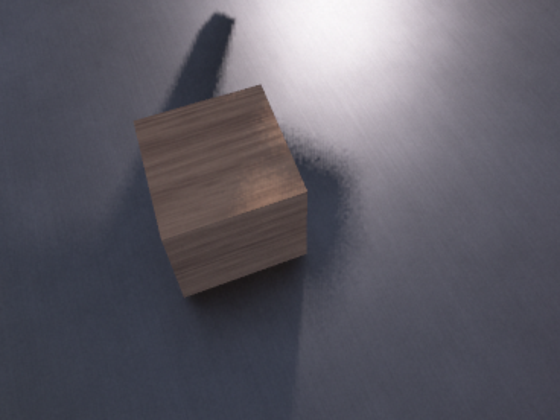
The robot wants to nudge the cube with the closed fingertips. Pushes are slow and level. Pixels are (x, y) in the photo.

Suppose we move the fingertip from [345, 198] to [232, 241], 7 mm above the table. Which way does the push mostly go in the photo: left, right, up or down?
left

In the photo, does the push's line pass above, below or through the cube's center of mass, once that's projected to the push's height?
Below it

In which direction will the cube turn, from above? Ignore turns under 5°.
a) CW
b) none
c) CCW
a
